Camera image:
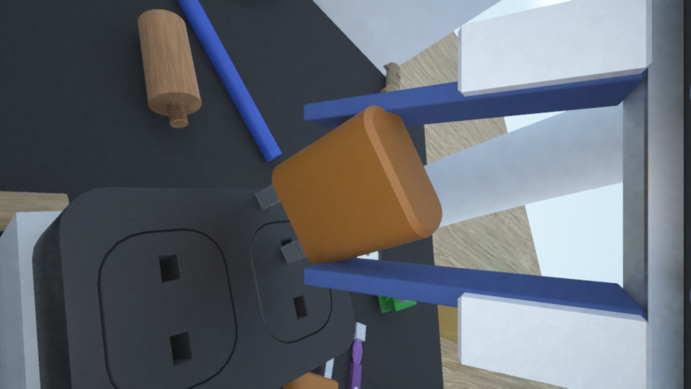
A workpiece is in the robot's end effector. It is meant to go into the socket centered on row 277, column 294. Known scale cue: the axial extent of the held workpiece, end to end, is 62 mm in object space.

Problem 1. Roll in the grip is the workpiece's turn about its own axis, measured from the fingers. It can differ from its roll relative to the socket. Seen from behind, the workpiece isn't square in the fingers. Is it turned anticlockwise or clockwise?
anticlockwise
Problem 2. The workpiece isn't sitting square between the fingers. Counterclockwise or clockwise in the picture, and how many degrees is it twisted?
Counterclockwise, 18°
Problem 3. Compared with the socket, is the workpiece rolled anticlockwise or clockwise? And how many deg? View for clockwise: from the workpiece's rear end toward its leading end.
16° anticlockwise
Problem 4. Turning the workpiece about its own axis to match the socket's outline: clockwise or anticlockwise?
clockwise
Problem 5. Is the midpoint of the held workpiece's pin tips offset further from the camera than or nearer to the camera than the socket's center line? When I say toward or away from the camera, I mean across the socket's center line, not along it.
nearer
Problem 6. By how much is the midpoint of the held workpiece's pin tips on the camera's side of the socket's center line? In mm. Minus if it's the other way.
2.6
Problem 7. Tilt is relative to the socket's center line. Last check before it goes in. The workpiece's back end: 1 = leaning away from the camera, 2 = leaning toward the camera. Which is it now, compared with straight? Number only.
2
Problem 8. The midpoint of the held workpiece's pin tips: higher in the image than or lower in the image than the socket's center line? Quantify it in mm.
20.0 mm higher
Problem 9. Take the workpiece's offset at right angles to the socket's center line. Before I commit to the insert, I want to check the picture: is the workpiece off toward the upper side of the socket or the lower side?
It's off toward the upper side in the picture.
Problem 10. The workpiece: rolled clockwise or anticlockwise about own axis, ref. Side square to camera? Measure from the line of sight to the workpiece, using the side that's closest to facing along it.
anticlockwise
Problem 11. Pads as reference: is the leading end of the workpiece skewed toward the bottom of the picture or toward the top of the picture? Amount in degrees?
18° down
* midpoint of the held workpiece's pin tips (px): (274, 227)
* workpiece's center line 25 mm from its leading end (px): (317, 208)
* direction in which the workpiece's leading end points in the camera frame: [-0.70, 0.31, 0.65]
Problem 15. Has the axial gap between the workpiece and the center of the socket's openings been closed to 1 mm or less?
yes
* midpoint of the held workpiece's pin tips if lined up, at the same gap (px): (295, 276)
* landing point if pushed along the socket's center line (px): (273, 227)
